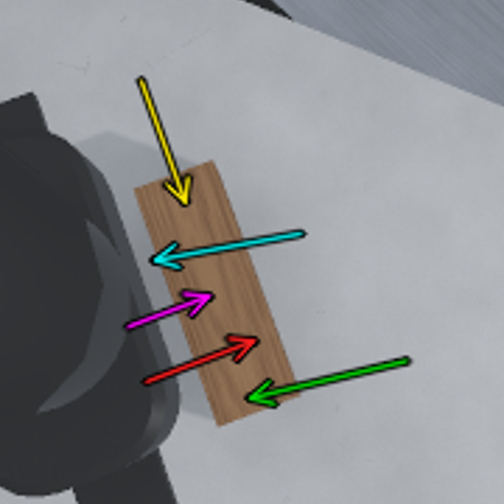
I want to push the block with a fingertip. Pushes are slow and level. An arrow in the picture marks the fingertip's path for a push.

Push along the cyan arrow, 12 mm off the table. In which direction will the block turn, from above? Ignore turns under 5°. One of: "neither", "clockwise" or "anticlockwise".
anticlockwise
